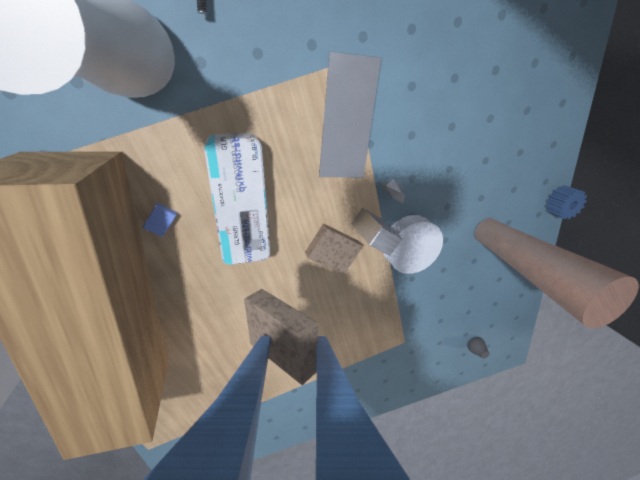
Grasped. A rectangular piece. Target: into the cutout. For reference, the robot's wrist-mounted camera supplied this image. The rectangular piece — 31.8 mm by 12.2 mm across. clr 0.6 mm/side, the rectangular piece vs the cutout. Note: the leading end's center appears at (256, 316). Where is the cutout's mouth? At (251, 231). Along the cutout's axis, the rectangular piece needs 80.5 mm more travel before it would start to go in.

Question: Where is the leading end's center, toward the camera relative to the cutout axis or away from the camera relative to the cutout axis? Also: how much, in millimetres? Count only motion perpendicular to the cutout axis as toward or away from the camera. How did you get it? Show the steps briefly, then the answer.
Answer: Leading end at (256, 316), cutout at (251, 231)
Gap along the axis ≈ 80.5 mm
Pushed straight in, it lands at (247, 248)
Its miss has a component of 16.0 px away from the camera
Scale that way ≈ 1.17 px/mm
Offset = 16.0 / 1.17 = 13.7 mm
So: 13.7 mm away
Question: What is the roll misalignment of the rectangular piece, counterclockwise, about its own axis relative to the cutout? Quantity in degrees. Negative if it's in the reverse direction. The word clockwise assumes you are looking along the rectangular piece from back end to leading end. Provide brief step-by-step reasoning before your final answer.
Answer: Across its leading end, its midline runs from (247, 322) to (265, 311)
Matched to the cutout, that would run from (247, 322) to (265, 311)
So it's rolled about 0°
So: 0
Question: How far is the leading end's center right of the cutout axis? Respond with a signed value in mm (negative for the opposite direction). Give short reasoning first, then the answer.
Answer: Leading end at (256, 316), cutout at (251, 231)
Gap along the axis ≈ 80.5 mm
Pushed straight in, it lands at (247, 248)
Its miss has a component of 5.5 px left
Scale that way ≈ 1.34 px/mm
Offset = 5.5 / 1.34 = 4.1 mm
So: -4.1
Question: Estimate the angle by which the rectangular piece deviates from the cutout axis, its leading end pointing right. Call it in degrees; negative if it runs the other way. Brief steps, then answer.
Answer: Leading end at (256, 316)
30 mm back along its center line: (294, 343)
If it were straight, that would be at (261, 358)
The difference has a component of 34.9 px right
At about 2.12 px/mm, that's 34.9 / 2.12 = 16.5 mm
Its back end leans asin(16.5 / 30) = 33° that way, so its leading end points left
So: -33
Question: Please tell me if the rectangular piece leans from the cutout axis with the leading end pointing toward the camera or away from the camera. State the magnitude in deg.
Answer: 0°
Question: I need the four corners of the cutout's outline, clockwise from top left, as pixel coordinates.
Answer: (239, 212), (258, 210), (261, 249), (244, 251)
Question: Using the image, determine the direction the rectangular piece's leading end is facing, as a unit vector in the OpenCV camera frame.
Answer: [-0.74, -0.29, 0.61]
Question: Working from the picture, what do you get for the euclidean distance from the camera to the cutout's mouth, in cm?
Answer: 24.3 cm
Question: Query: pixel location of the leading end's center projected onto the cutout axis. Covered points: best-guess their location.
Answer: (261, 295)
